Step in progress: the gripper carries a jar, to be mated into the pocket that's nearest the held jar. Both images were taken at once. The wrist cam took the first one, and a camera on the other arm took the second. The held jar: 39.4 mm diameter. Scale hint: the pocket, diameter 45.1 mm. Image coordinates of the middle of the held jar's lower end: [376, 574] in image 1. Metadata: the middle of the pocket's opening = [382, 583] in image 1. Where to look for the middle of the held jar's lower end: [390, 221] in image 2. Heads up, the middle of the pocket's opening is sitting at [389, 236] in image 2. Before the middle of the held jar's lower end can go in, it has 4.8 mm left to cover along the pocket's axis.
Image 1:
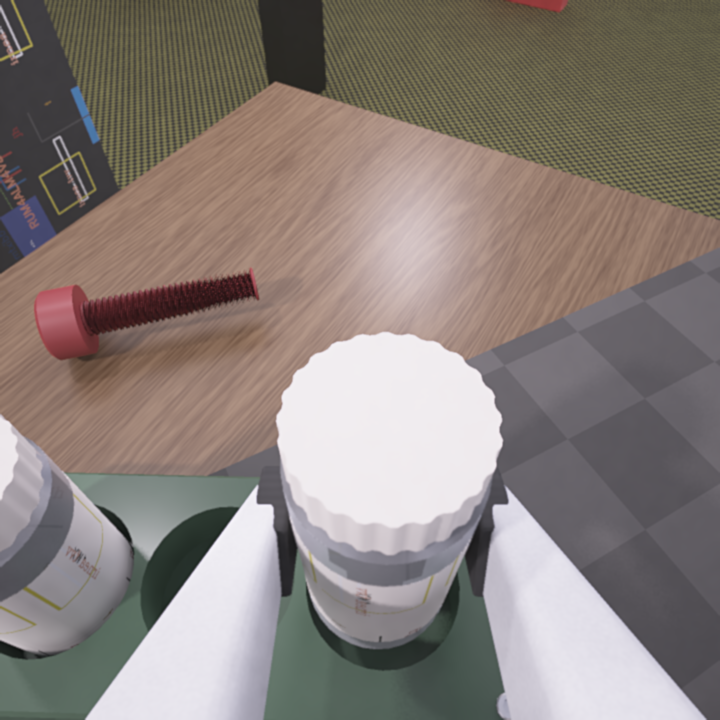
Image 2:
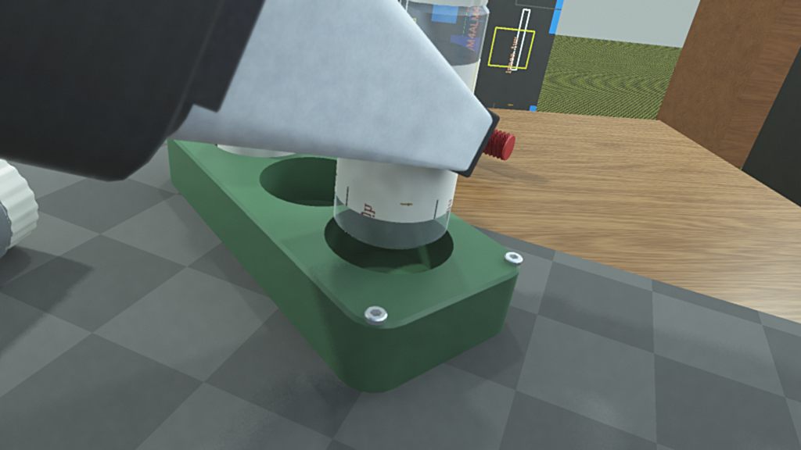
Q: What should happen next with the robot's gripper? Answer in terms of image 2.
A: Shift the jar 2.2 mm closer to the camera. Then slide it straight in.
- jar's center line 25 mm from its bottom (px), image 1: [379, 544]
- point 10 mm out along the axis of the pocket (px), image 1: [383, 573]
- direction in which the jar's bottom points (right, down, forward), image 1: [0.00, 0.61, 0.79]
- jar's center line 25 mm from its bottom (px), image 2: [399, 154]
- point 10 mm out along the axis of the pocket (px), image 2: [392, 211]
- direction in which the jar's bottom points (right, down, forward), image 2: [-0.12, 0.86, 0.50]
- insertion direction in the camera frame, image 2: [-0.12, 0.86, 0.50]
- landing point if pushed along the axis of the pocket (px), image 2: [388, 232]
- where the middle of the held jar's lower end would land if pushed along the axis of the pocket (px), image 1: [376, 579]
